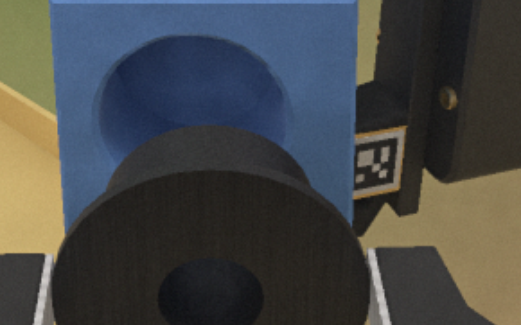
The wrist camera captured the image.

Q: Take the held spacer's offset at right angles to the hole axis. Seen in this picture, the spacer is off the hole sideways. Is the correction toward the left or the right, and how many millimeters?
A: Toward the left, 3.6 mm
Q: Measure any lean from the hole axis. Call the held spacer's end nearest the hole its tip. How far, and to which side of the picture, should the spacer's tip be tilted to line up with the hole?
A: 2° to the right
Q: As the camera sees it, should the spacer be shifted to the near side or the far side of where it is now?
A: the near side
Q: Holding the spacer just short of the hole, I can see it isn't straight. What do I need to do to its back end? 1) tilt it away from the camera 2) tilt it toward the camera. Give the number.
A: 2
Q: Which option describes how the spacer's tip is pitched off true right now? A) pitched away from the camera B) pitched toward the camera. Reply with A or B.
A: B
